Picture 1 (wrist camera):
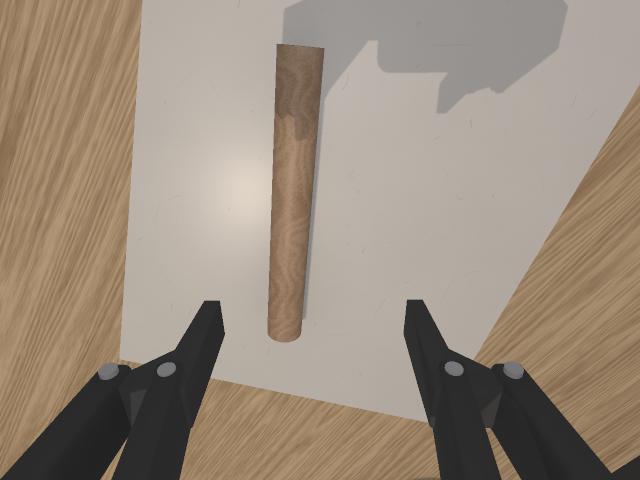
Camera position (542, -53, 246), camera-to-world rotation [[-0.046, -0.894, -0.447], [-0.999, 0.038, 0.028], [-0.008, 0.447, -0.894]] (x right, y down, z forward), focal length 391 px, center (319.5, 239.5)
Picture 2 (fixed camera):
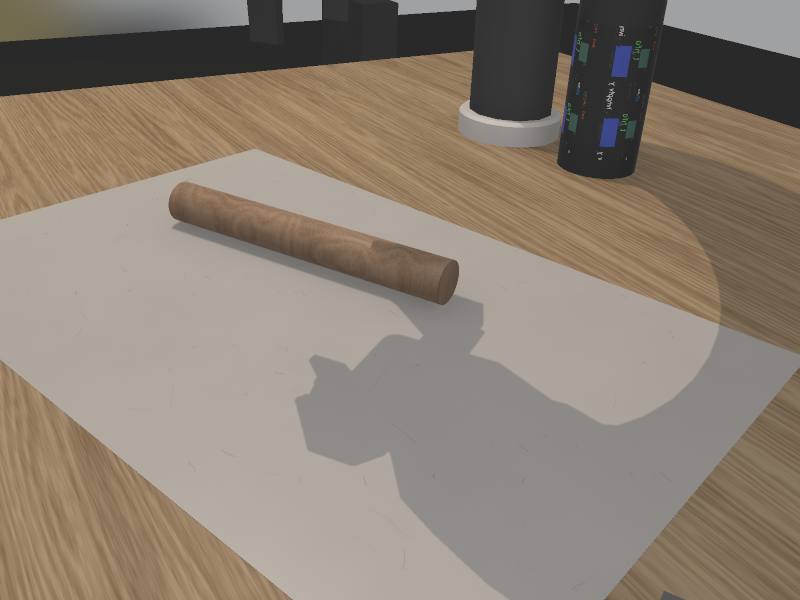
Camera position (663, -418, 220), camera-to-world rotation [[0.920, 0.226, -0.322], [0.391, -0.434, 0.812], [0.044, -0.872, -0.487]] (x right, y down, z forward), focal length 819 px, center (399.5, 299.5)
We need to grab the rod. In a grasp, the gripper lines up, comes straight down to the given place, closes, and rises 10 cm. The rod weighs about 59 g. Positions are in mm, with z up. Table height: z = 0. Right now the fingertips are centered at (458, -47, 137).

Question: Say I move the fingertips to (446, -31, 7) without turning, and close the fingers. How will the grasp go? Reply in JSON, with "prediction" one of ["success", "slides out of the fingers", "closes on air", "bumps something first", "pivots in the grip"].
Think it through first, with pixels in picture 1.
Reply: Open fingertips: (247, 209) and (343, 209)
Their height above the table: 7 mm
Way in: clear.
The fingers overlap it by 18 mm from their tips.
Width at the pads: 26 mm
Once gripped, the pads press on it about 5° from head-on.
Weight: about 59 g
Center of mass: (291, 212), 0 mm horizontally from the middle of where it's gripped
The pads can hold that.
Answer: {"prediction": "success"}
